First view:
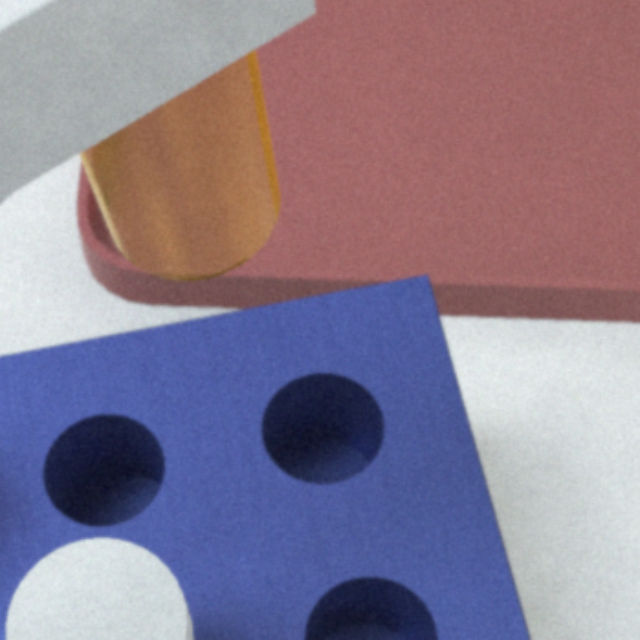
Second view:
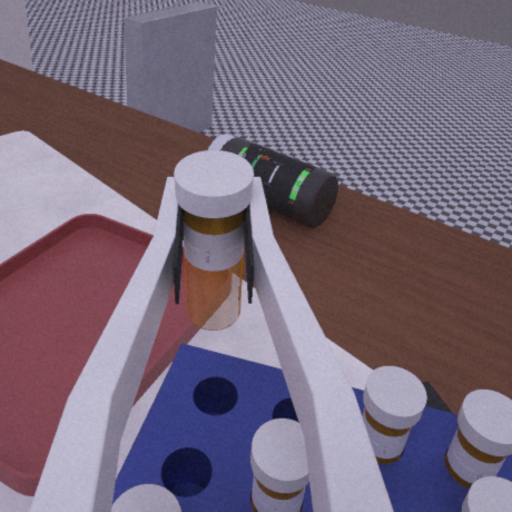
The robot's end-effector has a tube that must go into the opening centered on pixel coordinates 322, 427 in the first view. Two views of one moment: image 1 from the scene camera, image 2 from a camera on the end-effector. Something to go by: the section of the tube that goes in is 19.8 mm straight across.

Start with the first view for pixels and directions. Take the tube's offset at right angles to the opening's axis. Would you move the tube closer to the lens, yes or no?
No
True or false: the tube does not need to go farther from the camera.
False
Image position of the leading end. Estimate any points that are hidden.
x=195, y=210
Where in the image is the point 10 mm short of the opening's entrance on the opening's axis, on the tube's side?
x=322, y=401
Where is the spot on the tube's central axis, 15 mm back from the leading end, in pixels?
x=171, y=126
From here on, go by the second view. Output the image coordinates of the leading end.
x=213, y=310
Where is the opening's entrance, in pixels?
x=215, y=395
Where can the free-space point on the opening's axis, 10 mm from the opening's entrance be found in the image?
x=215, y=381
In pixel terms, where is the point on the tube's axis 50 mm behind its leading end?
x=213, y=204
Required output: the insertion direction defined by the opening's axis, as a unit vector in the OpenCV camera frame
[-0.05, 0.83, 0.56]
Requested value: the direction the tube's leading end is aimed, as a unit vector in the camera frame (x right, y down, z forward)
[-0.04, 0.79, 0.61]
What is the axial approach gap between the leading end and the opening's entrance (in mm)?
70.7 mm
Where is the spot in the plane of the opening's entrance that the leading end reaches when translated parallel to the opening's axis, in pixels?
x=210, y=425
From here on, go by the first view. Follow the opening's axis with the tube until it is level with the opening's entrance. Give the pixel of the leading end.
x=238, y=457
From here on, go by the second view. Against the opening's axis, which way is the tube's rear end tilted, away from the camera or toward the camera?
toward
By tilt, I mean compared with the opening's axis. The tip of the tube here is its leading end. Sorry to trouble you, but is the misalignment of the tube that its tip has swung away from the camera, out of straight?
Yes
